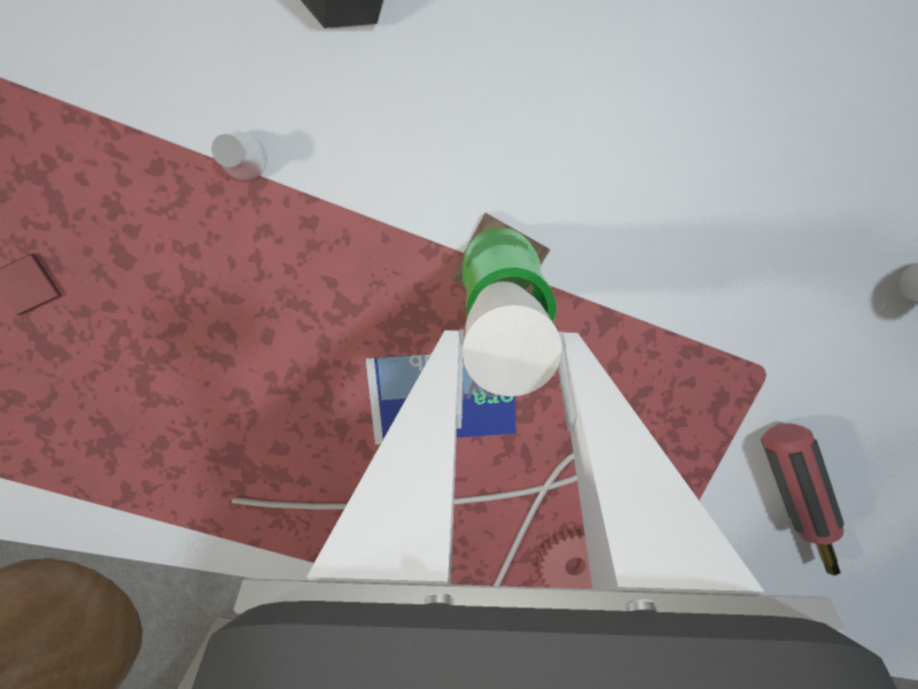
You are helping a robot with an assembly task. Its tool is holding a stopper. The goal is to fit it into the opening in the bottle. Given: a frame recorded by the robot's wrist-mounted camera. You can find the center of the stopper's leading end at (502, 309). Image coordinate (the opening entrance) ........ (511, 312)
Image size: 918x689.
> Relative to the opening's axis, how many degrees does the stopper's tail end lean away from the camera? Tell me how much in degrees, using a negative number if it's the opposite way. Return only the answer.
0
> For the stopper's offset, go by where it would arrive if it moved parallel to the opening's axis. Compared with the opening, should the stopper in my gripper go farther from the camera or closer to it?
It should go farther from the camera.
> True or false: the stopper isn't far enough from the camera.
True
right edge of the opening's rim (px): (547, 303)
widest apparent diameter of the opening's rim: 73 px
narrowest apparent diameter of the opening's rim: 68 px
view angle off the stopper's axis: 19°
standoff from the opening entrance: 0.6 mm
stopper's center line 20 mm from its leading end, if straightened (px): (506, 327)
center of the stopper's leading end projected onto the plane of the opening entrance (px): (502, 308)
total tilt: 0°
